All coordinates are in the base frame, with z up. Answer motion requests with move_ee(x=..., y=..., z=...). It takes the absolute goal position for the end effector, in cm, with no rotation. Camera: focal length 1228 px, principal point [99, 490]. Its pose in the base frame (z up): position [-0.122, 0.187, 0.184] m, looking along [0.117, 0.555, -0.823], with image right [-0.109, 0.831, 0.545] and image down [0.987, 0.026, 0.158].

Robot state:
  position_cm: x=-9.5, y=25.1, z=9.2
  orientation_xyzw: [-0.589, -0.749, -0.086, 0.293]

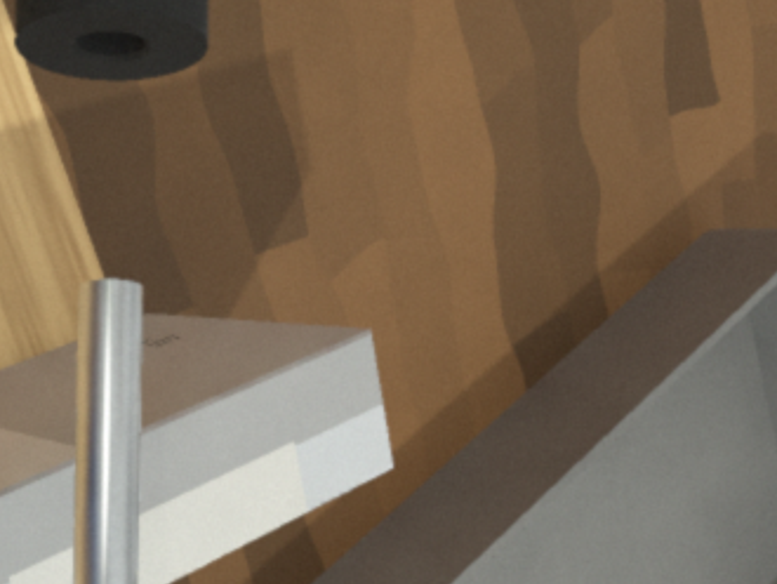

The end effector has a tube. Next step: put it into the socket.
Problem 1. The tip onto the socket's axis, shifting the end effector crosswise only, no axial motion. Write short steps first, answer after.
Now at x=-9.5, y=25.1, z=9.2
Move by x=0.0, y=-0.2, z=0.2
x: -9.5 + 0.0 = -9.5
y: 25.1 - 0.2 = 24.9
z: 9.2 + 0.2 = 9.4
Answer: move_ee(x=-9.5, y=24.9, z=9.4)
